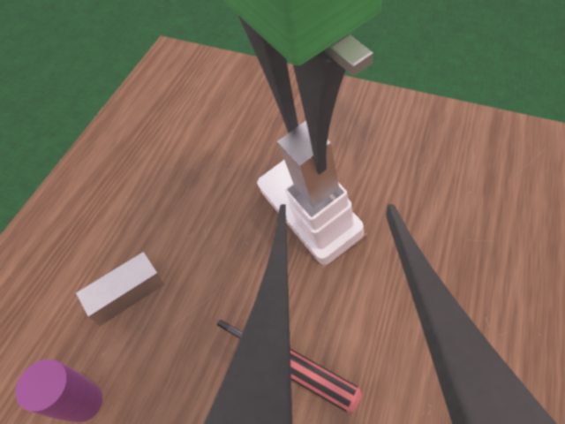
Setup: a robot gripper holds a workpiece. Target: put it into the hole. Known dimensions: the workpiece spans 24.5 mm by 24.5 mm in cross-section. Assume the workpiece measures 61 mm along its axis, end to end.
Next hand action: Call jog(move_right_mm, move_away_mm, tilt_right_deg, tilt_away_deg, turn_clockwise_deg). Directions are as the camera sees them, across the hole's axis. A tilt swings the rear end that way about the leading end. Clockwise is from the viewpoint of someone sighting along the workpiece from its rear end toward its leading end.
jog(-1.6, -0.7, 0, 0, 0)
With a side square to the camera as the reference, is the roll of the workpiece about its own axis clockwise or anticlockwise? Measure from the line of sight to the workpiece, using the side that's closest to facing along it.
anticlockwise
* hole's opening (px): (315, 190)
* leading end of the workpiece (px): (316, 187)
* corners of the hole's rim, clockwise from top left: (286, 189), (319, 165), (344, 192), (311, 217)
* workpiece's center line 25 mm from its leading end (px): (311, 170)
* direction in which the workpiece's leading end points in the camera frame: [0.20, 0.42, 0.88]
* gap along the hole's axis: 3.6 mm
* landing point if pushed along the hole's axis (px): (317, 189)
